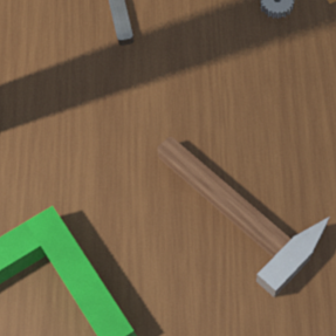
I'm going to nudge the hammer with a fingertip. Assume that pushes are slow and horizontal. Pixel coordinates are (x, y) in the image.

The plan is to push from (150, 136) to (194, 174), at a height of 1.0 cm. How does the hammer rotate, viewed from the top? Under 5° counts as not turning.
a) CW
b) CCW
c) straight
c
